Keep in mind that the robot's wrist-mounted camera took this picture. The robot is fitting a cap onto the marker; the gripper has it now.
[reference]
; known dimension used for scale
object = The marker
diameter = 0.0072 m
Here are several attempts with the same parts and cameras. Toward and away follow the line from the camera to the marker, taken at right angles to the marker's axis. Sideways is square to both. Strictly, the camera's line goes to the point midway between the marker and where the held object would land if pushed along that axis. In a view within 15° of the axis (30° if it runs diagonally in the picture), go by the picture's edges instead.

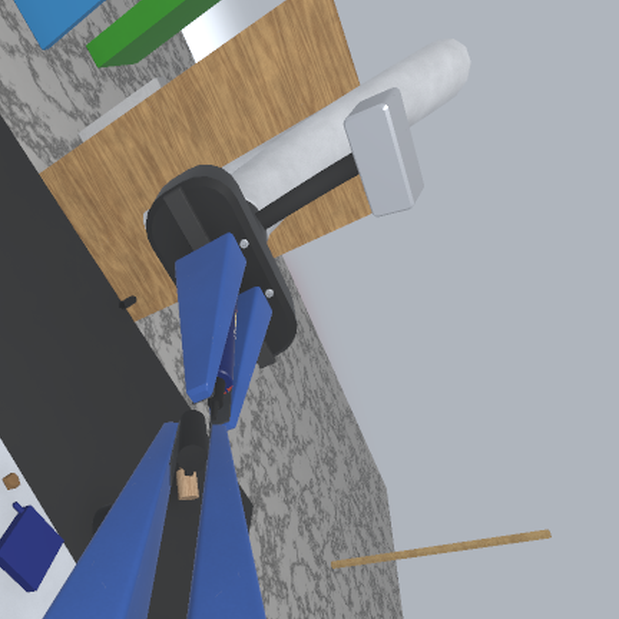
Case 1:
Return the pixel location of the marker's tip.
(213, 418)

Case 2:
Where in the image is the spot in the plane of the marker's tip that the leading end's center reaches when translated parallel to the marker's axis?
(193, 416)

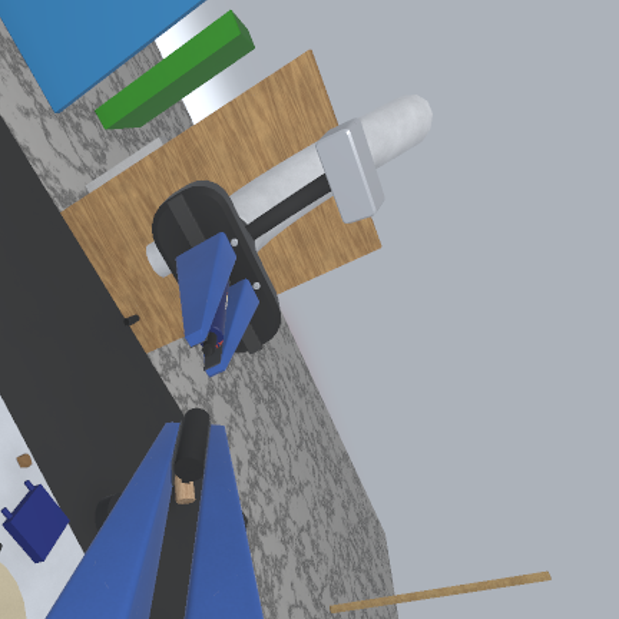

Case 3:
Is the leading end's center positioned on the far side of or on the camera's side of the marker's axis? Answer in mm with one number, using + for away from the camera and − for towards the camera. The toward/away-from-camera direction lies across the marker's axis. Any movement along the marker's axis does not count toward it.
0

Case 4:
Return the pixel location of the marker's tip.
(207, 358)

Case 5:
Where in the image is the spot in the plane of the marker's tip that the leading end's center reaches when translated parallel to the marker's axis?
(207, 358)

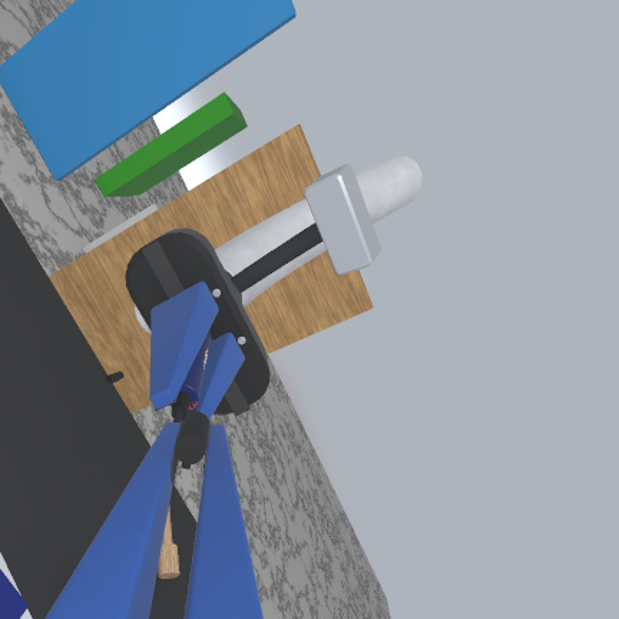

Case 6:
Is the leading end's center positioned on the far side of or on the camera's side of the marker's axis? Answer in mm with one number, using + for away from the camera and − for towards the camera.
-2

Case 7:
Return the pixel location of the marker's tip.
(175, 423)

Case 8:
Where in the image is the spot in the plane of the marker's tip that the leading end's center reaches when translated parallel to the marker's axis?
(197, 422)

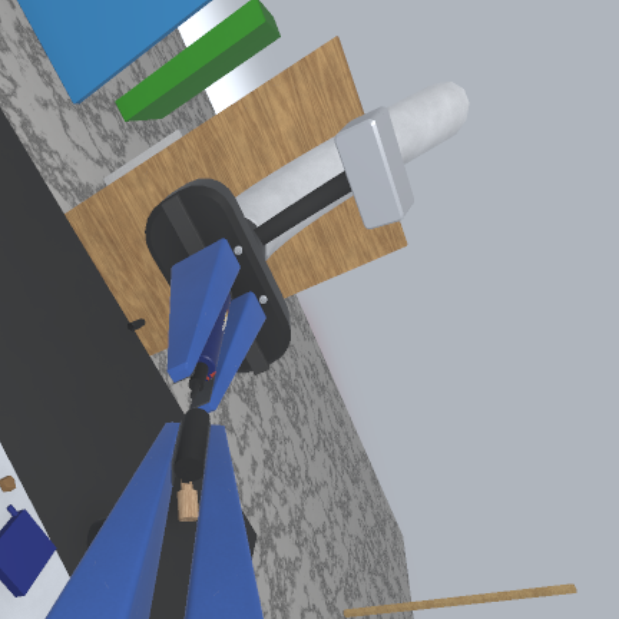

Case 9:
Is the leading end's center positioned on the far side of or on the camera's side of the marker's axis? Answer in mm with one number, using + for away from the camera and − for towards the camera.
+3

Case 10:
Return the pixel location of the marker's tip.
(192, 397)

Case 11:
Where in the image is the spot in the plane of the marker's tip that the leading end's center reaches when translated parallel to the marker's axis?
(200, 405)

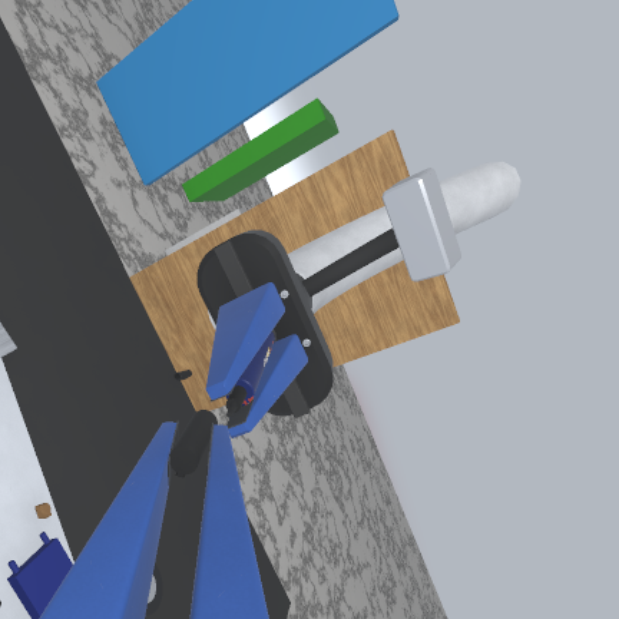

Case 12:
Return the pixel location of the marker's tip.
(229, 415)

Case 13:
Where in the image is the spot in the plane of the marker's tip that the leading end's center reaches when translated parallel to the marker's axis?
(211, 409)

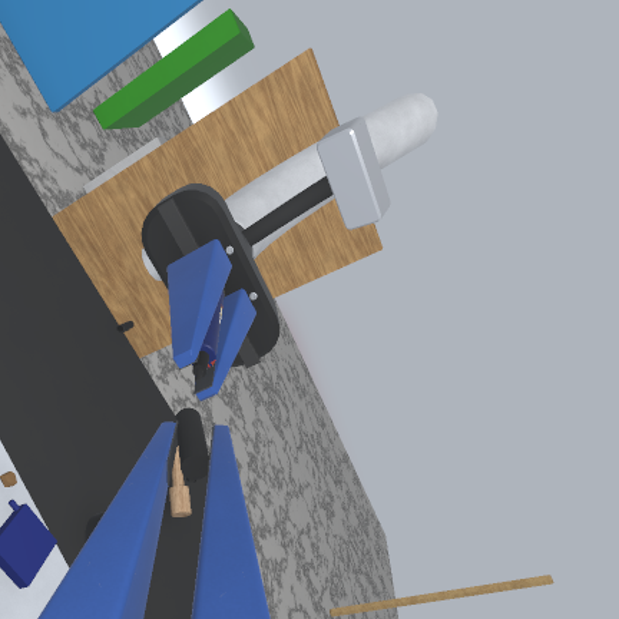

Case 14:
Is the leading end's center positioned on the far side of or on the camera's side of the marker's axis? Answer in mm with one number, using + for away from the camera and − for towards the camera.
+1

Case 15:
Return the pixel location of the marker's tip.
(197, 381)

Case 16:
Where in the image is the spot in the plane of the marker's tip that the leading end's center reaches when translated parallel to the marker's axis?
(194, 383)

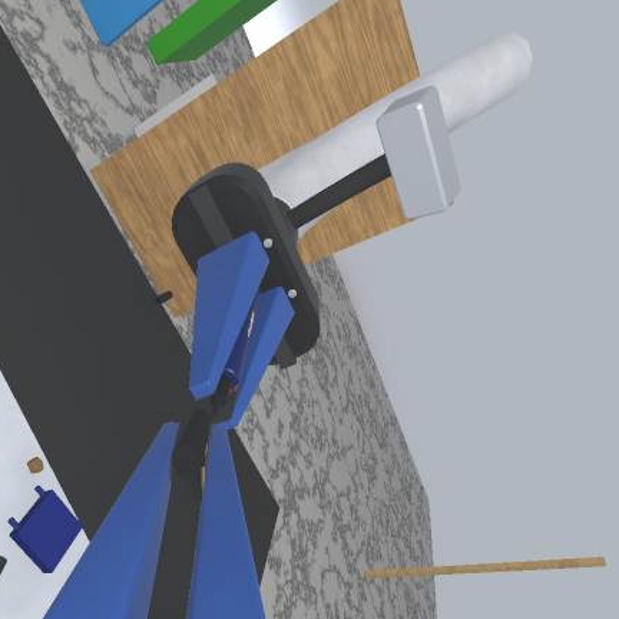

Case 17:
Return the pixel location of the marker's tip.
(214, 415)

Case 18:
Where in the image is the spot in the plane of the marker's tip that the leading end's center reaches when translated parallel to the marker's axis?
(203, 413)

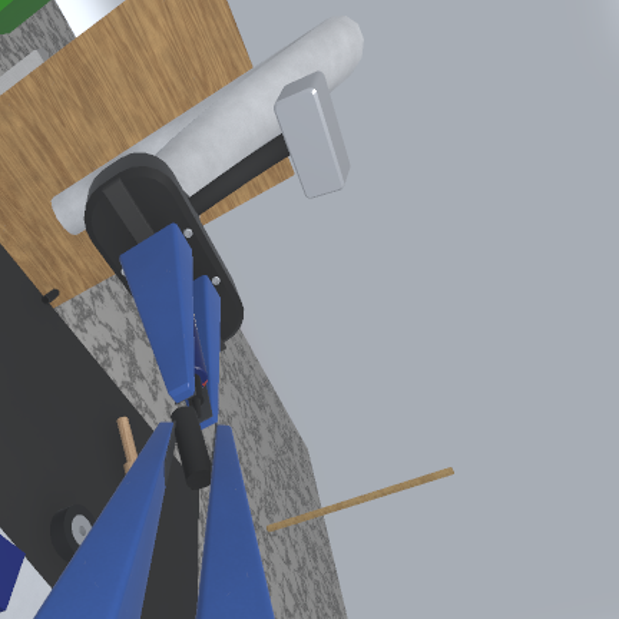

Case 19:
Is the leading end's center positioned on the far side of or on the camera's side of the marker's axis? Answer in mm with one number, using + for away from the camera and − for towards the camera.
-4

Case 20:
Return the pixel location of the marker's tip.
(198, 416)

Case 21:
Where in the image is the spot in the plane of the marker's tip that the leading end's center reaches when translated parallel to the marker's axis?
(182, 410)
